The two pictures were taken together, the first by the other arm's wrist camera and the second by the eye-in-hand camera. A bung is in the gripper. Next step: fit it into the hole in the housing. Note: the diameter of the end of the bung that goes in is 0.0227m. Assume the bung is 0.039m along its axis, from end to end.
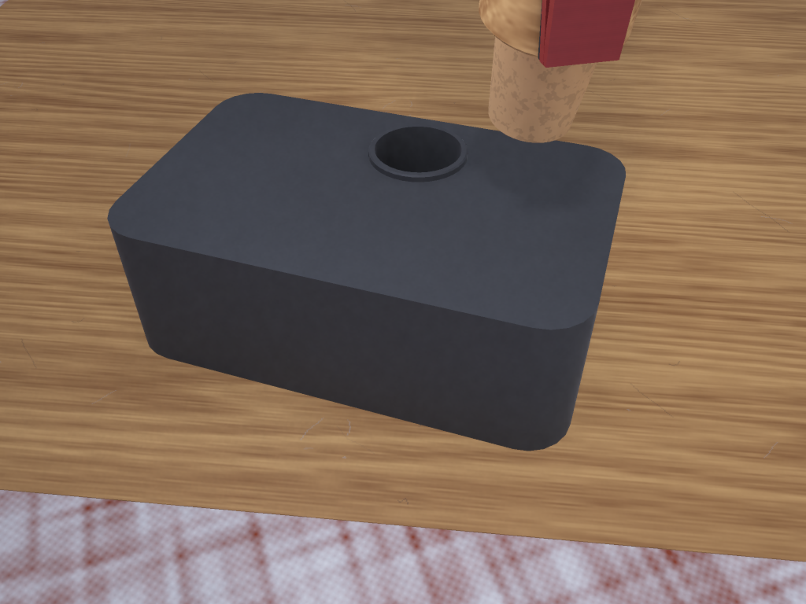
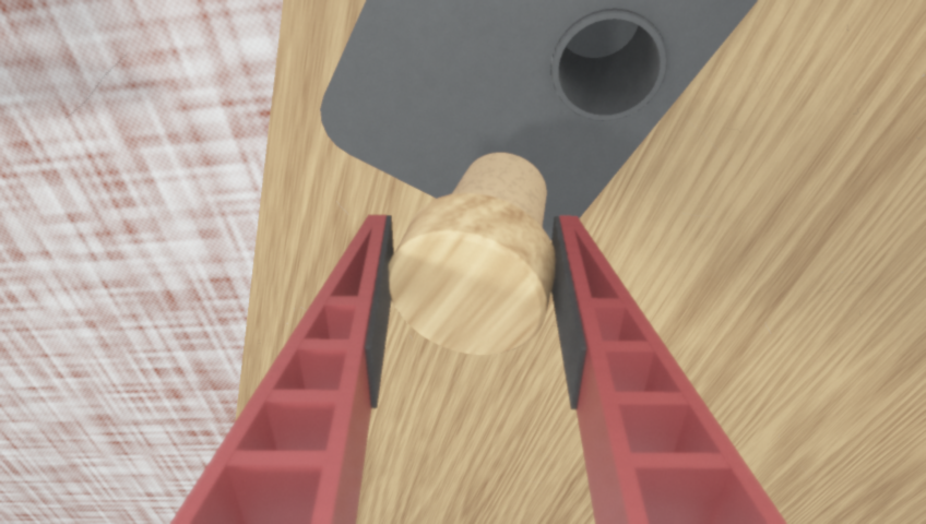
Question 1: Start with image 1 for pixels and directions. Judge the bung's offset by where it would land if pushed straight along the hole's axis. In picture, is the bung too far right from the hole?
Yes
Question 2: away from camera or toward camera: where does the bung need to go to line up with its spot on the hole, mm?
away from camera, 16.0 mm
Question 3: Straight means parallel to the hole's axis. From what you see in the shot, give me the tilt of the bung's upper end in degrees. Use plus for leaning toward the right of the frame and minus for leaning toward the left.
5°
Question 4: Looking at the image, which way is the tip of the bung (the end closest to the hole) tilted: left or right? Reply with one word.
left
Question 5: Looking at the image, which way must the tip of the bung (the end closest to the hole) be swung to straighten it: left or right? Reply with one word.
right
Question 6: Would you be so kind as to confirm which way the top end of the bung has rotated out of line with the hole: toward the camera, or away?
Toward
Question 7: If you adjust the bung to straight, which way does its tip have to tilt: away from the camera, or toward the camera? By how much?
Toward the camera, 8 degrees
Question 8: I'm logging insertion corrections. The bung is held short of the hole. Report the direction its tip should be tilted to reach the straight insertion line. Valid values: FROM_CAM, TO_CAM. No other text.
TO_CAM
